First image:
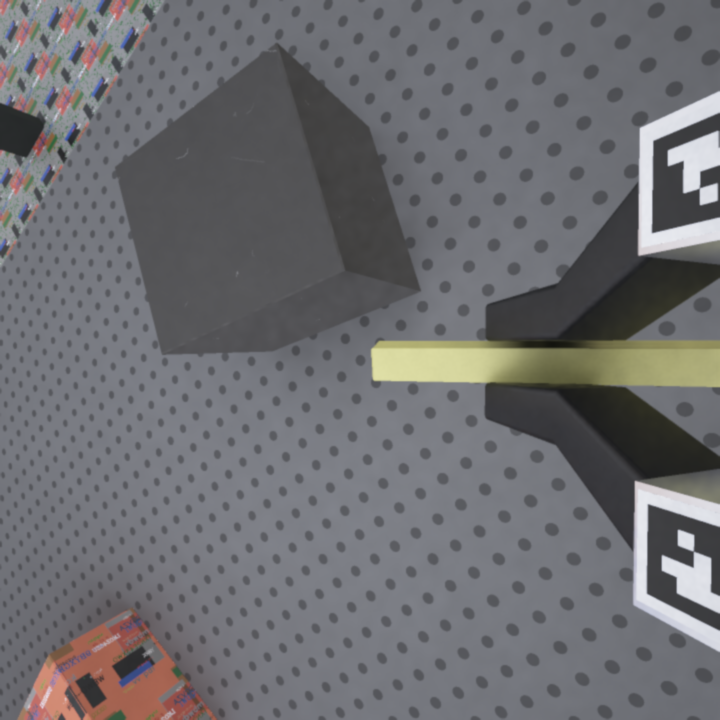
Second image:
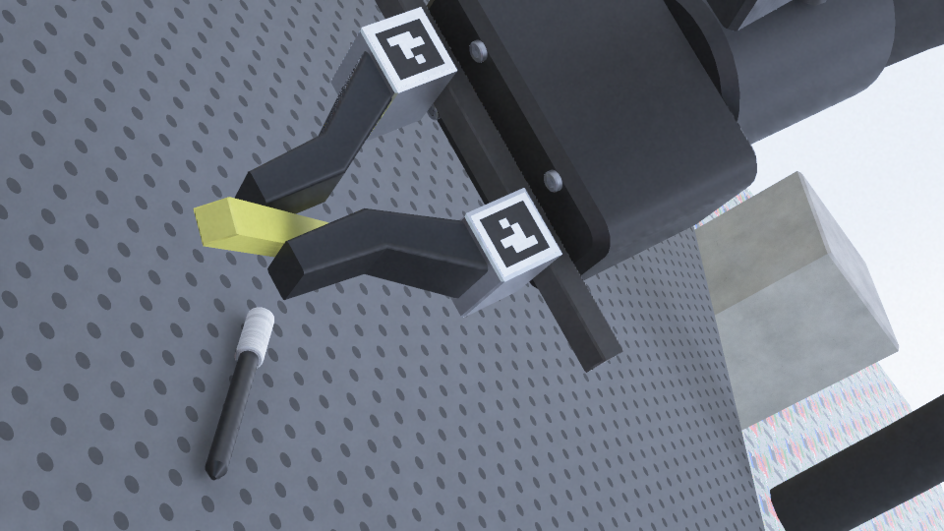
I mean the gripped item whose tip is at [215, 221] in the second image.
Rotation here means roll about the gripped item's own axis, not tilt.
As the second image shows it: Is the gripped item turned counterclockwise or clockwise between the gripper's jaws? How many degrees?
Clockwise, 13°

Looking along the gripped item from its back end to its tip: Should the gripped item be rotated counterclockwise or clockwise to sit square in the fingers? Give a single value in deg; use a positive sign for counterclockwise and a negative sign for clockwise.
-13
